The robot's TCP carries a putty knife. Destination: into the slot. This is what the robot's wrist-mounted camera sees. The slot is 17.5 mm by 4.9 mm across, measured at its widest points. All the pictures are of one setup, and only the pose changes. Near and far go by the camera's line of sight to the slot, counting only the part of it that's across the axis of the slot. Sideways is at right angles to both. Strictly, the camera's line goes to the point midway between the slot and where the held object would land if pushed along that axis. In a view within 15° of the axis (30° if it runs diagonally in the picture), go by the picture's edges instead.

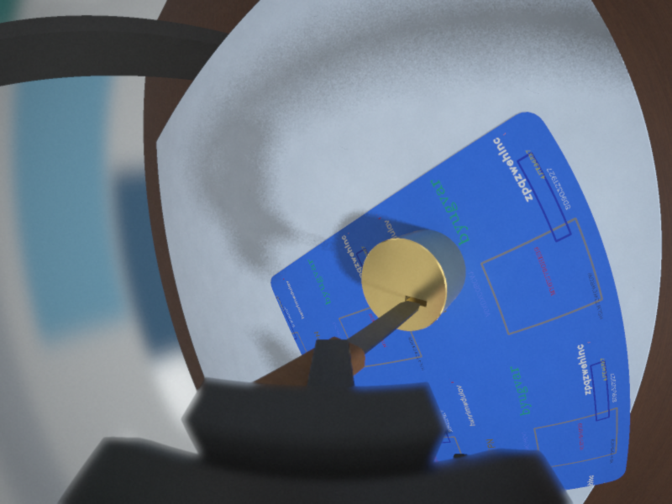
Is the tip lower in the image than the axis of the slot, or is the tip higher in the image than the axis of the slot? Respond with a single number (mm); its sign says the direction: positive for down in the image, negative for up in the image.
0.0
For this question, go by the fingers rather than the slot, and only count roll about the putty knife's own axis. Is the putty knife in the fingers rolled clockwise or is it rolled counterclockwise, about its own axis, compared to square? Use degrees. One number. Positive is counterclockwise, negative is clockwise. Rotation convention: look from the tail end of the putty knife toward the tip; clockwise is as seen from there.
0.0
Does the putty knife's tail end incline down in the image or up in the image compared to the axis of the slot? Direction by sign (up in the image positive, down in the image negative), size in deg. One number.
0.0
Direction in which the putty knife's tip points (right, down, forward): [0.65, -0.19, 0.74]

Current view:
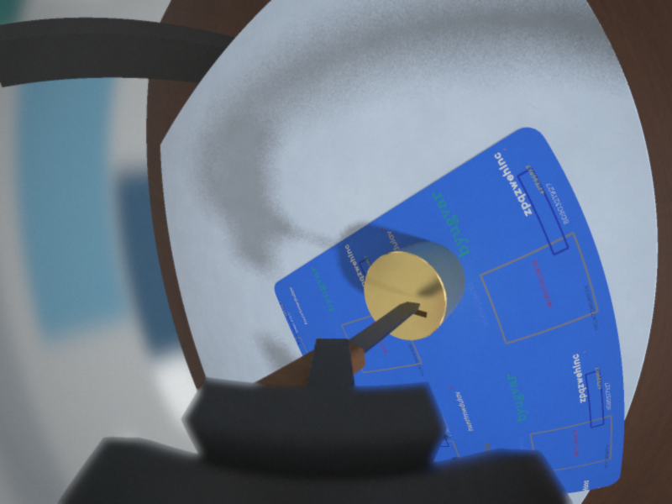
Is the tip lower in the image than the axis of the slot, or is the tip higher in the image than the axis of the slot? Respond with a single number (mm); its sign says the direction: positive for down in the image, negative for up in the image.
-6.4
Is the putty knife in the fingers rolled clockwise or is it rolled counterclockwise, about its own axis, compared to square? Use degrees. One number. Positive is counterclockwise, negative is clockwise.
7.5
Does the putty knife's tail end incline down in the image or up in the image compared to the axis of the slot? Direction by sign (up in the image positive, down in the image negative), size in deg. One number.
-0.7
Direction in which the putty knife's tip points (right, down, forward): [0.65, -0.19, 0.74]

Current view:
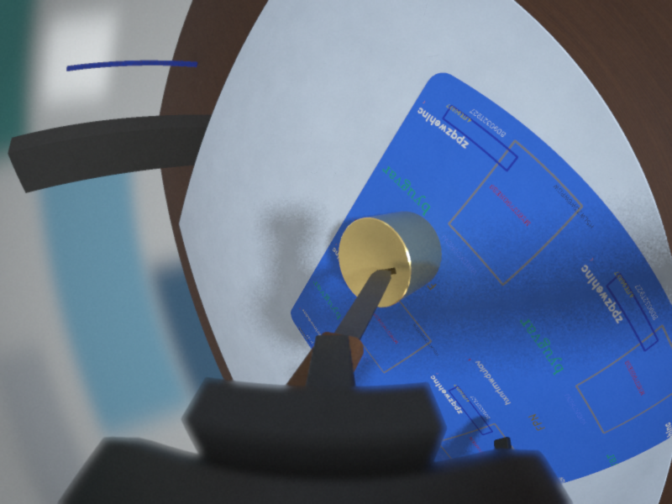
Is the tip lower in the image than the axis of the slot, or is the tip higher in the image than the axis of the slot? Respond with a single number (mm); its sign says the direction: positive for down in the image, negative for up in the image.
-1.4
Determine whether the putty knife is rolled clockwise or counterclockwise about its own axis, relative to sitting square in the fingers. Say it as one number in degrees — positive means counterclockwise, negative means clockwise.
2.5
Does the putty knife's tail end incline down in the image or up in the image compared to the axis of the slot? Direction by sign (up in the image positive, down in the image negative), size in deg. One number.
-19.8
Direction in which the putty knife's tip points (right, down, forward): [0.41, -0.42, 0.81]

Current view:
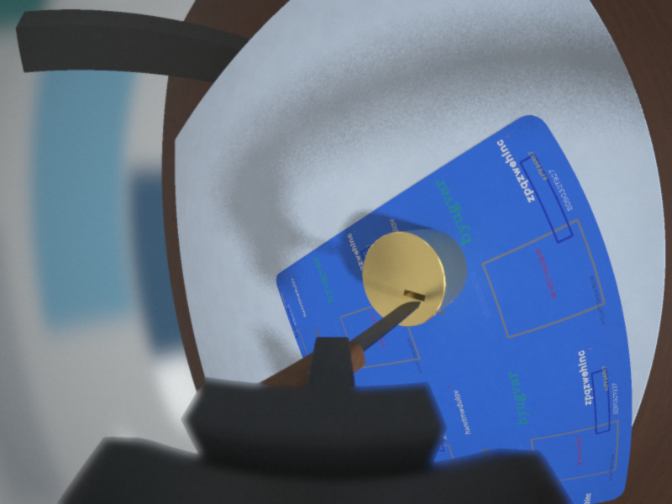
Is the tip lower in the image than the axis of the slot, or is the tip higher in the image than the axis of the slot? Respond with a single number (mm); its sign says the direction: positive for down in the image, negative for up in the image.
4.4
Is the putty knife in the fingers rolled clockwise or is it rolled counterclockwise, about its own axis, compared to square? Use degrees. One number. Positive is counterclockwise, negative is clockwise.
17.6
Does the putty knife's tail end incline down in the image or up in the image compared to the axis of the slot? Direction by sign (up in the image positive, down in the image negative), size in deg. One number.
-5.4
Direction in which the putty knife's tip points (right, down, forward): [0.65, -0.20, 0.73]

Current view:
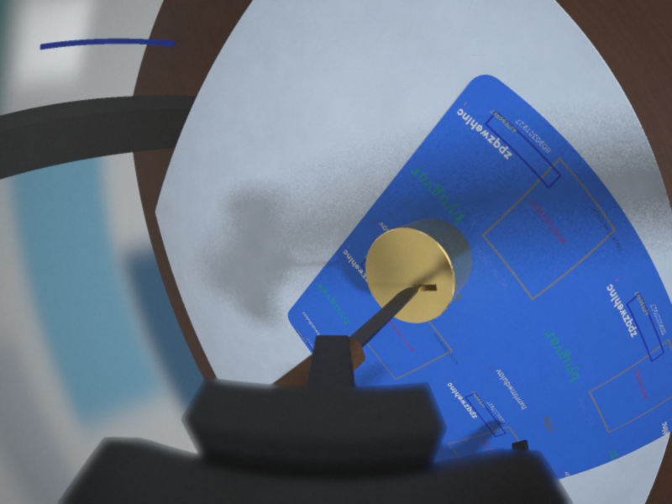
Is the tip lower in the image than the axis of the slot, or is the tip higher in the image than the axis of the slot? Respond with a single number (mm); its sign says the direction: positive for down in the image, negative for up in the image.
-5.8
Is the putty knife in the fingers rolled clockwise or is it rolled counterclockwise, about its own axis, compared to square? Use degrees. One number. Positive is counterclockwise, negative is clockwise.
22.4
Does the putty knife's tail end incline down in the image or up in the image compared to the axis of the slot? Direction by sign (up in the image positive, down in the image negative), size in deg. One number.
-3.5
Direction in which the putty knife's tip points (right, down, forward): [0.63, -0.32, 0.71]
